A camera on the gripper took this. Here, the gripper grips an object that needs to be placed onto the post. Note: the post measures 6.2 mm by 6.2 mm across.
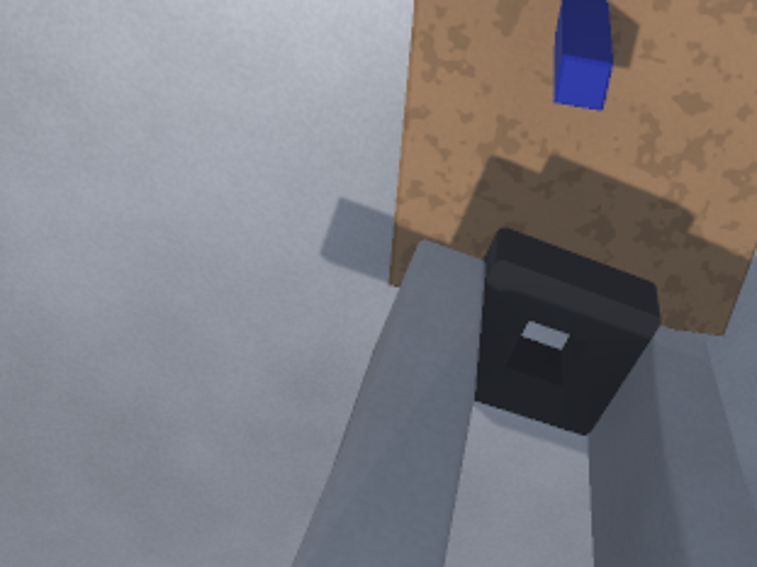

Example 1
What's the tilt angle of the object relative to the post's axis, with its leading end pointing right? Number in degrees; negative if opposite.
-1
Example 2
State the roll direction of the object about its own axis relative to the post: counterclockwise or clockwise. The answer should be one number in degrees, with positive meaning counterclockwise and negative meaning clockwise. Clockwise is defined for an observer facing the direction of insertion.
-14
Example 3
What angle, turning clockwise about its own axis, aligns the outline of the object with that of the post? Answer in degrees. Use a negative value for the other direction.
-14
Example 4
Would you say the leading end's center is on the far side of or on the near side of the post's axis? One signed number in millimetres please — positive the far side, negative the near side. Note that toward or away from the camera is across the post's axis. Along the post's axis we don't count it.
+30
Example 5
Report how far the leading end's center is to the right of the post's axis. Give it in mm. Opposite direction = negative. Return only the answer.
-5
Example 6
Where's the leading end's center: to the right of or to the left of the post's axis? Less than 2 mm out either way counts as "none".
Left
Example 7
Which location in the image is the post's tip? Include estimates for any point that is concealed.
[583, 84]
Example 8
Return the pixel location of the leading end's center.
[546, 318]
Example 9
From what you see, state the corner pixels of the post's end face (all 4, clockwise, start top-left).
[565, 59], [609, 67], [600, 109], [557, 101]
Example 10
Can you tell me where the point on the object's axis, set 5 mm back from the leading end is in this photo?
[546, 341]
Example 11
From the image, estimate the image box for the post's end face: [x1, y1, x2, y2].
[557, 59, 609, 109]
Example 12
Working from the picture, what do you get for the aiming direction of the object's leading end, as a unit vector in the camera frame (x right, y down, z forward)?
[0.00, -0.66, 0.75]
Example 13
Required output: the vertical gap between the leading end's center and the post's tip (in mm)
8
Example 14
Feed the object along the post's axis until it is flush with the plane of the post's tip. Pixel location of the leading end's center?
[546, 284]
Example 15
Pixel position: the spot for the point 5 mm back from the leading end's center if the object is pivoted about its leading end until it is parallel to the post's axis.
[545, 341]
